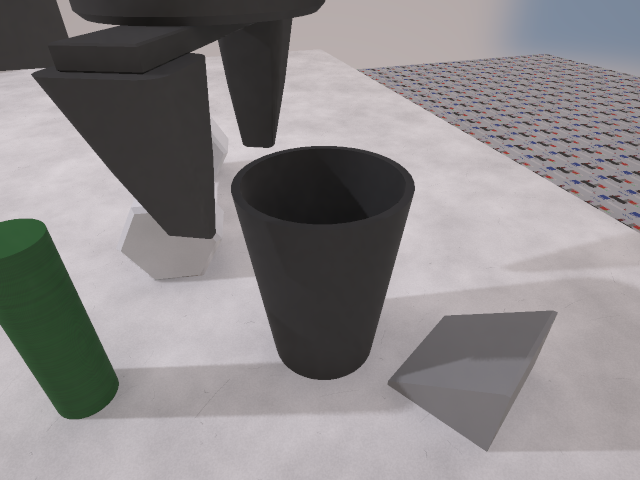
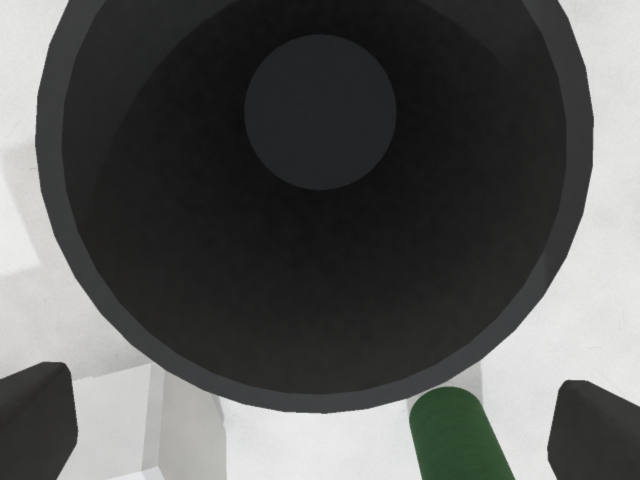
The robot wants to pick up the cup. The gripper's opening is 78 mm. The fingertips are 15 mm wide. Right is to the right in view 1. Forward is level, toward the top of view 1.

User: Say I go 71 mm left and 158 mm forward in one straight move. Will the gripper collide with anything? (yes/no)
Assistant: no
